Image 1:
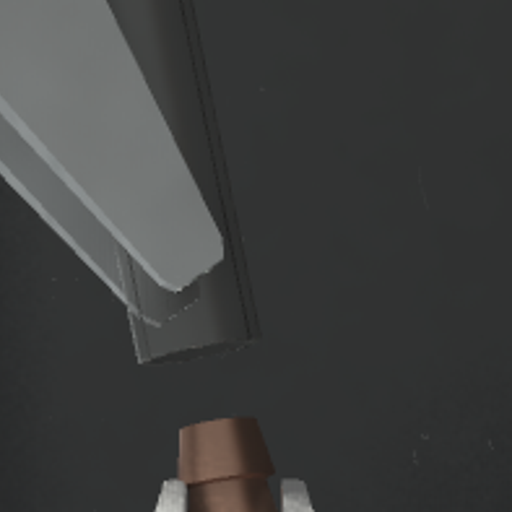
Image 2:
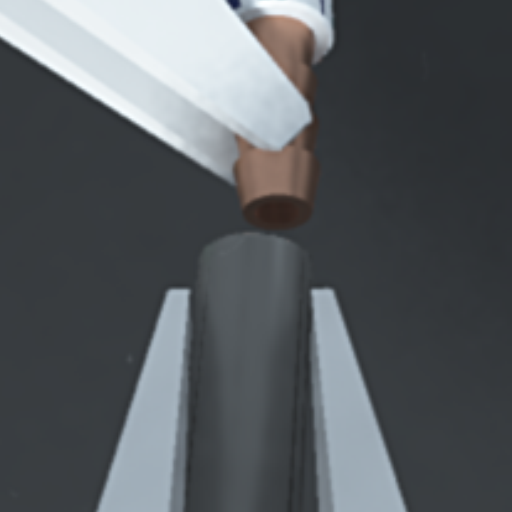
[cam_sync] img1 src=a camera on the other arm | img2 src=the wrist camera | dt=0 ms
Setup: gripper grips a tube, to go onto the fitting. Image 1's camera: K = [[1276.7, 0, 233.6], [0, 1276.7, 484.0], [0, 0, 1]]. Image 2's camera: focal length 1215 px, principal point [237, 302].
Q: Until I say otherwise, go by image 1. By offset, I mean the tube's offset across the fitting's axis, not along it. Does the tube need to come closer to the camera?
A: No.
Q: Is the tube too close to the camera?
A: Yes.
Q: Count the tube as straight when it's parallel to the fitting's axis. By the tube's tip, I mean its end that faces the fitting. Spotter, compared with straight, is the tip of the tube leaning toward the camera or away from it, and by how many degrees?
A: Away from the camera, 4.7°
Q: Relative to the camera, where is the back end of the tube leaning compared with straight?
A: Toward the camera
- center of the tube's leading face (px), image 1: [200, 352]
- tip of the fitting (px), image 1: [218, 424]
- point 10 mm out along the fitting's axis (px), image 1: [206, 346]
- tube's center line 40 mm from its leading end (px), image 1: [135, 34]
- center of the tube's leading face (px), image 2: [256, 263]
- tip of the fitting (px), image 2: [277, 212]
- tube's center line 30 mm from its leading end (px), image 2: [240, 469]
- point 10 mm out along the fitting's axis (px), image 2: [278, 276]
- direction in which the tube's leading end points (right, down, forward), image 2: [0.07, -0.86, 0.51]
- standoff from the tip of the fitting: 8.8 mm
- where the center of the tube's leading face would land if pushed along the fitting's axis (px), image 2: [256, 207]
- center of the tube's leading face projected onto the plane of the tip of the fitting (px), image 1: [211, 422]
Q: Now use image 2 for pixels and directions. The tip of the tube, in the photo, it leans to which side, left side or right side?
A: right
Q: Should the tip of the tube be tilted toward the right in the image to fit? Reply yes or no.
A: no
